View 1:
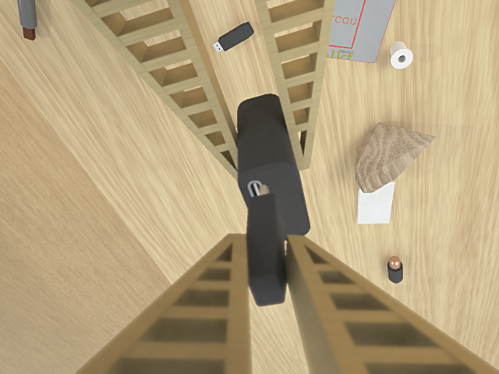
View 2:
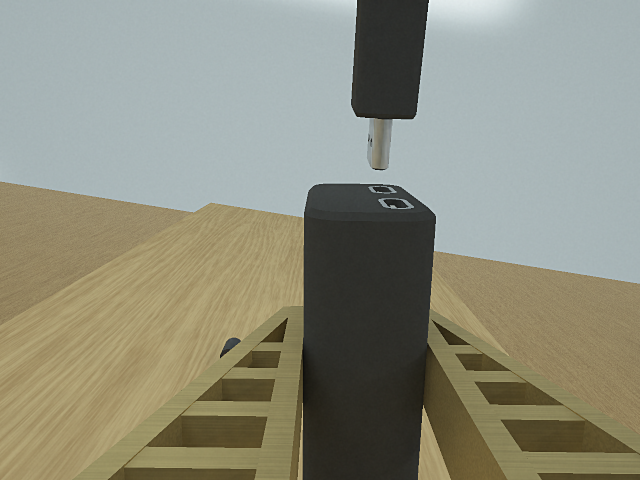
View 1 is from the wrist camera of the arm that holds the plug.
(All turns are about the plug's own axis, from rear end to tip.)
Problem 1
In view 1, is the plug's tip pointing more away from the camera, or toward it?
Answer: away

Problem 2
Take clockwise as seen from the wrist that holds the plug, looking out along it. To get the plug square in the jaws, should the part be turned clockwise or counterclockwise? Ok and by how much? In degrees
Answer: clockwise, 18 deg
